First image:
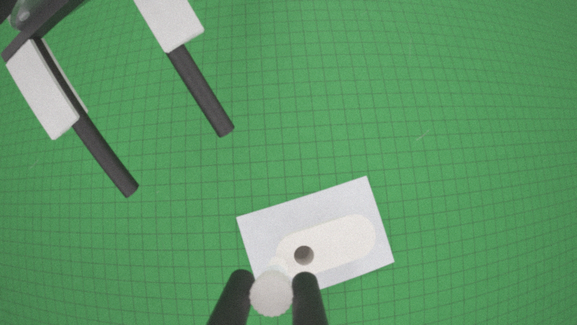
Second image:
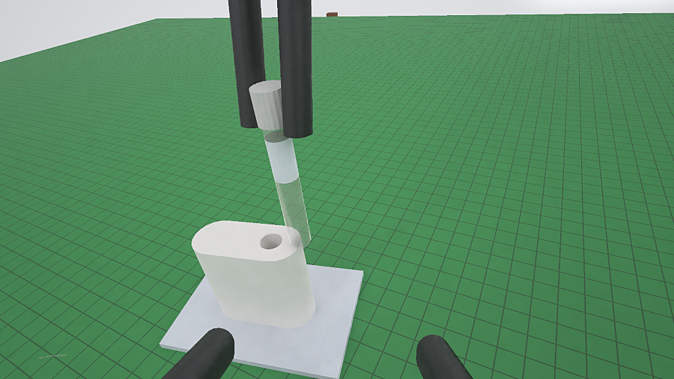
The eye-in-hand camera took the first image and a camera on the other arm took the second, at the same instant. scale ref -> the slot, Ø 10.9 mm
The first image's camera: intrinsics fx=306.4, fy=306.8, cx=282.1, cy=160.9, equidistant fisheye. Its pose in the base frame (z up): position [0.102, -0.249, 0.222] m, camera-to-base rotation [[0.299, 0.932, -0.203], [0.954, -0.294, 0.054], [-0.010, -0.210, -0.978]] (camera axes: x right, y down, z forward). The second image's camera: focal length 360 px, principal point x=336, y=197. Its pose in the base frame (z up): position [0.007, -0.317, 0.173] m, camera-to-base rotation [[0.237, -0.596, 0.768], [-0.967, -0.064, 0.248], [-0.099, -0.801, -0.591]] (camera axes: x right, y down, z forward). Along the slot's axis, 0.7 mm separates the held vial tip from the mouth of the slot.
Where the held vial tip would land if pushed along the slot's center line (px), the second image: x=300, y=242
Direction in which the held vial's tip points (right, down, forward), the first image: [0.01, 0.21, 0.98]
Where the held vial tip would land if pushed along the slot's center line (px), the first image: x=277, y=265
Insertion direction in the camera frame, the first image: [0.01, 0.21, 0.98]
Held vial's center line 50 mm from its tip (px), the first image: x=274, y=282
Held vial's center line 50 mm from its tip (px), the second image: x=280, y=147
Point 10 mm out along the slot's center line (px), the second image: x=266, y=225
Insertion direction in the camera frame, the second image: [0.10, 0.80, 0.59]
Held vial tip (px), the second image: x=300, y=241
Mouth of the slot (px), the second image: x=270, y=240
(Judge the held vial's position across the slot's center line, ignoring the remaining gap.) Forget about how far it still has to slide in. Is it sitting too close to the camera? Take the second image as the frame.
Yes
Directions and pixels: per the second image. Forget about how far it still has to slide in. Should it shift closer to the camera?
No
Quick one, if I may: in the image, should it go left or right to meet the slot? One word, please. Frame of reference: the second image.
left
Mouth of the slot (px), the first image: x=304, y=255
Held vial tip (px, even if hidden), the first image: x=277, y=265
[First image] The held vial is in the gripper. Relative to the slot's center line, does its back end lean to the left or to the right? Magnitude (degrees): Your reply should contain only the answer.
0°
